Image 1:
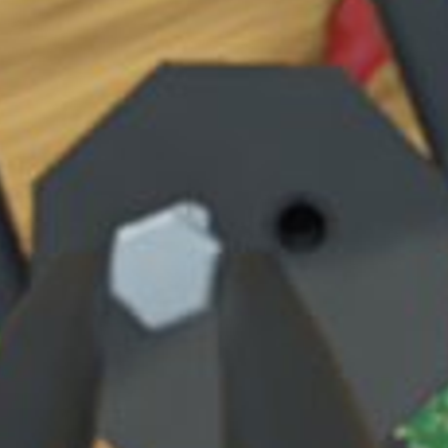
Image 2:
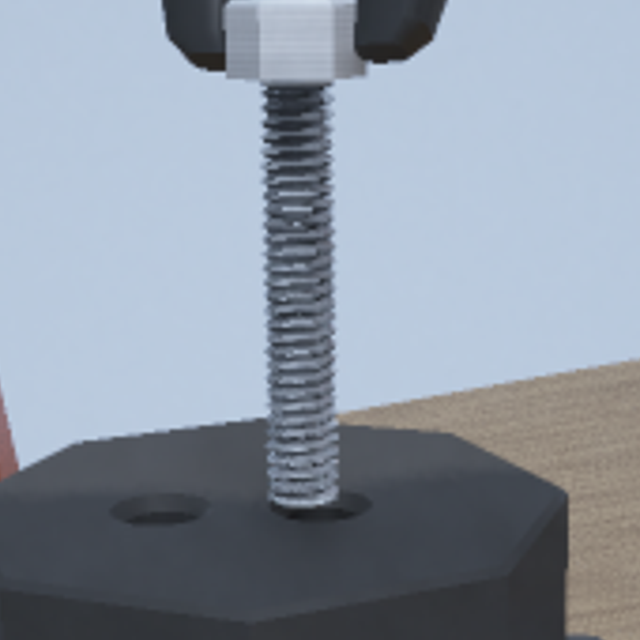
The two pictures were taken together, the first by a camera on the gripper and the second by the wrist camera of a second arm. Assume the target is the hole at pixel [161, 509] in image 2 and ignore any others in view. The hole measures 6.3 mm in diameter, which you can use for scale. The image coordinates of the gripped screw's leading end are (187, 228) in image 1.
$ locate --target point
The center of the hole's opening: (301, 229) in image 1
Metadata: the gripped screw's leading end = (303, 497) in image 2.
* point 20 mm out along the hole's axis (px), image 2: (149, 280)
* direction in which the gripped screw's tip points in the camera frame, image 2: [0.01, 0.96, 0.28]
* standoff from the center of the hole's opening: 2 mm
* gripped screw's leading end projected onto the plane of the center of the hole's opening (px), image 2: (303, 523)
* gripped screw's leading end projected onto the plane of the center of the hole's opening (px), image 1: (188, 226)

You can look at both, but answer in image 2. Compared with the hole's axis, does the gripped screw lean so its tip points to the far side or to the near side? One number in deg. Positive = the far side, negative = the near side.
1

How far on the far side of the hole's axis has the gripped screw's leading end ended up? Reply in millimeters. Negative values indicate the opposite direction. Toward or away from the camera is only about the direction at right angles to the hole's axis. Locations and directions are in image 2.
-6

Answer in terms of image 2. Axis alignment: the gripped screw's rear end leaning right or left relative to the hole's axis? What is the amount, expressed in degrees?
1° right

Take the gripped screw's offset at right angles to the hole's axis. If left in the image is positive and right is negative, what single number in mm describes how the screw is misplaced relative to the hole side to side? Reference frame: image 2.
-12 mm

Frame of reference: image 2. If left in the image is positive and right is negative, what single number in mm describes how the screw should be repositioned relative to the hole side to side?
+12 mm

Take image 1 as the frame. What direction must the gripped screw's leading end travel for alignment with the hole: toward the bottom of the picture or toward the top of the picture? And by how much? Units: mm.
0 mm

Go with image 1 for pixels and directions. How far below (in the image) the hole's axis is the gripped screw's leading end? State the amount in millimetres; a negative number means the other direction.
0

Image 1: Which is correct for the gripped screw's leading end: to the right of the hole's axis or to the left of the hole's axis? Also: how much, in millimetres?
13 mm left

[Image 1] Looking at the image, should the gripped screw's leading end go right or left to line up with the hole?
right
